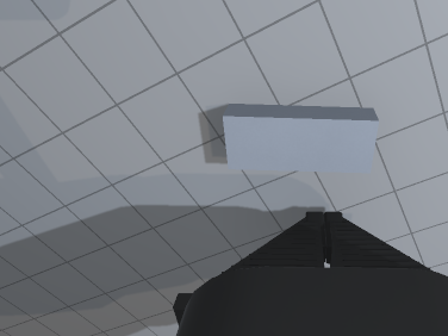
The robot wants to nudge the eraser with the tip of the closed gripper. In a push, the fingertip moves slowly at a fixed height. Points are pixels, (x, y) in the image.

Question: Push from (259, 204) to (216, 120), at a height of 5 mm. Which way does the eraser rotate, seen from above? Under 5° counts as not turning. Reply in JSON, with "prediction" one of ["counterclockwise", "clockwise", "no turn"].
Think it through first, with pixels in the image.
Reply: In the image, it goes mostly up.
The center of mass is at (300, 138).
The push's line passes left of the center of mass.
Pushing up, left of the center of mass, turns it clockwise.
Answer: {"prediction": "clockwise"}
